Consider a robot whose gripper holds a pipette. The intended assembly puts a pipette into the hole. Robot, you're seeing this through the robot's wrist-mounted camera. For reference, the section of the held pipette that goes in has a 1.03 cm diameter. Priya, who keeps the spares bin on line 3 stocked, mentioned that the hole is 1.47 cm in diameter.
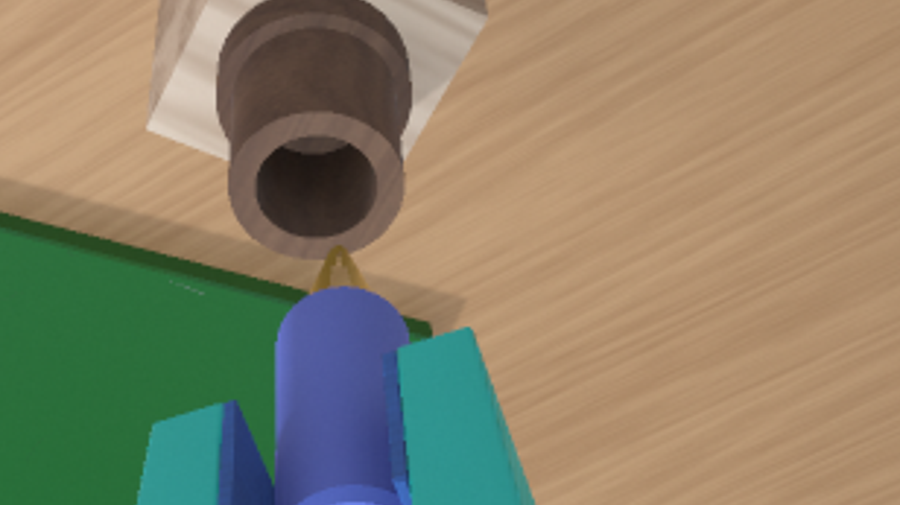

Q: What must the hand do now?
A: Swing the pipette's tail end 9 degrees away from the camera, pivoting on its leading end. Shift the pipette 2 mm left and 6 mm away from the camera. Then guide it straight in.
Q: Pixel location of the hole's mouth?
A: x=316, y=187
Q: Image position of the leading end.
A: x=338, y=254
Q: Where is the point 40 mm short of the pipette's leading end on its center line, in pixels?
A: x=348, y=451
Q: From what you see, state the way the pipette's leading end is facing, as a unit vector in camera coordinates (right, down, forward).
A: [0.03, -0.48, 0.88]
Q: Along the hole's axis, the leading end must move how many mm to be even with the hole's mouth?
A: 22 mm
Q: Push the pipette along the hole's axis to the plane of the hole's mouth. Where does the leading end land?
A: x=334, y=146
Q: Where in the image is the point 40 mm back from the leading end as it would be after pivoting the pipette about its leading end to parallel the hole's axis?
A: x=348, y=503
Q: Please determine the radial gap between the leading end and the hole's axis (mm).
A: 6 mm
